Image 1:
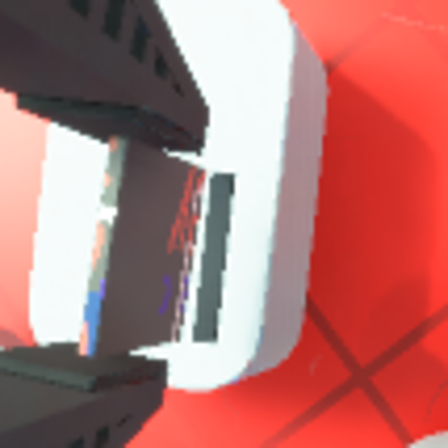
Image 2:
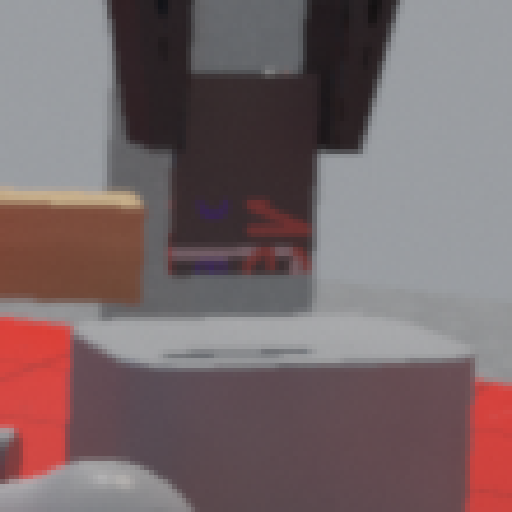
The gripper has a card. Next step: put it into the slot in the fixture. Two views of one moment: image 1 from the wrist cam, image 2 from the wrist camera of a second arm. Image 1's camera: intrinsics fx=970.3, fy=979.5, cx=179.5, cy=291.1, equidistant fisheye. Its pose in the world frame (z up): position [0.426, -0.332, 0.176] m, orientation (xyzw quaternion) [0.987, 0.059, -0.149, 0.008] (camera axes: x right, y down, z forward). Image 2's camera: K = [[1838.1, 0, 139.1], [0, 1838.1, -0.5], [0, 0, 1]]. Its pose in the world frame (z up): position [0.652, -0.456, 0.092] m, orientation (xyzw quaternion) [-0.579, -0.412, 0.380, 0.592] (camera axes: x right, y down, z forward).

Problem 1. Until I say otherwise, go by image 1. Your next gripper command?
Roll the card 3 deg counterclockwise, as seen from its tail end. Then push it straight in.
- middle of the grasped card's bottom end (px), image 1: (187, 254)
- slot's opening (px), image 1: (213, 257)
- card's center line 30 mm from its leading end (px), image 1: (108, 247)
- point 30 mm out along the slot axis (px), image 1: (149, 249)
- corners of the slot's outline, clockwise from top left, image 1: (211, 171), (236, 173), (216, 344), (191, 341)
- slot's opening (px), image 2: (237, 353)
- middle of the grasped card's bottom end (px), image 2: (240, 273)
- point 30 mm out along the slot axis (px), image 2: (246, 165)
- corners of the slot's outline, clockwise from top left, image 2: (157, 353), (304, 348), (315, 353), (167, 358)
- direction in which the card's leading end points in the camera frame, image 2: [-0.04, 1.00, 0.01]
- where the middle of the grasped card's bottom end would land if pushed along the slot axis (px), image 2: (236, 353)
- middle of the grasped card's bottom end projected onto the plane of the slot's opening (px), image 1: (211, 257)

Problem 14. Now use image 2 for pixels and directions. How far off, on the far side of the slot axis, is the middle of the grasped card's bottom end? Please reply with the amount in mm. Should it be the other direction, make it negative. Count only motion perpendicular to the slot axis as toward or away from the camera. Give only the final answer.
0.3

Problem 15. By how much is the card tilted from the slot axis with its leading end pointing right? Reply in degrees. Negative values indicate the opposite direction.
1
